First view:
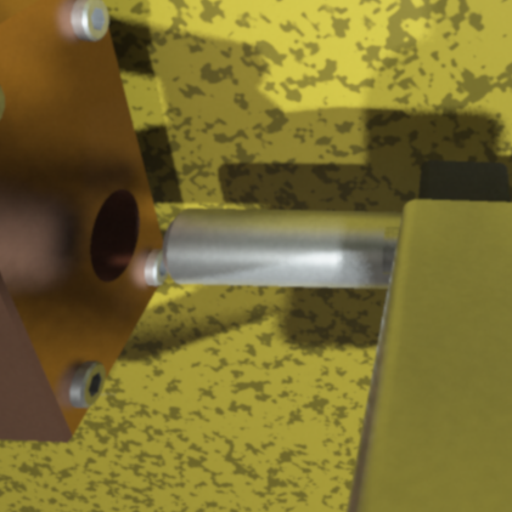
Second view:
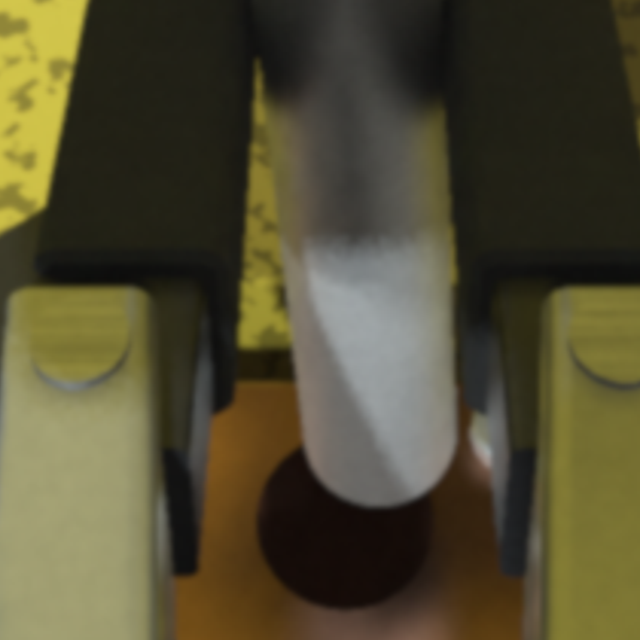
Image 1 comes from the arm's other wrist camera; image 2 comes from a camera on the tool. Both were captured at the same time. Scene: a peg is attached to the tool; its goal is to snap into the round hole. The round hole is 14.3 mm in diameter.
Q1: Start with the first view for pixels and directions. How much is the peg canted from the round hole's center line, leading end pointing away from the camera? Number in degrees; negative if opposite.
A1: 3
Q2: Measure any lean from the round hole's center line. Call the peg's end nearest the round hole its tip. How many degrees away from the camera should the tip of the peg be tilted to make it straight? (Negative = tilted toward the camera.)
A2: -3°
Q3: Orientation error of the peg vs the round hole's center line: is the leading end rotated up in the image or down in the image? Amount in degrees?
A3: down, 1°
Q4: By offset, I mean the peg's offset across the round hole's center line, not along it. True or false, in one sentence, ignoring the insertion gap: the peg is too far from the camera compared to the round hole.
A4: True, it is too far from the camera.
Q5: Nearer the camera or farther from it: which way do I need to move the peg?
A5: Nearer the camera.
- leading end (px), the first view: [176, 245]
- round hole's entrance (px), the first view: [116, 234]
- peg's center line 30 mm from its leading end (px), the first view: [361, 249]
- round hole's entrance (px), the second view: [345, 517]
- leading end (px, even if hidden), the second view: [380, 441]
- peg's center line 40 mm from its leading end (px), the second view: [353, 87]
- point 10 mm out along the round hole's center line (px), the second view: [344, 444]
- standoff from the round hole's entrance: 8.4 mm
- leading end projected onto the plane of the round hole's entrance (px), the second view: [379, 502]
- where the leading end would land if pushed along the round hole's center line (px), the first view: [124, 242]
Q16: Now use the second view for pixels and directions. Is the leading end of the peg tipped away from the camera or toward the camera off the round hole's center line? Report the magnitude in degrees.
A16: away, 1°
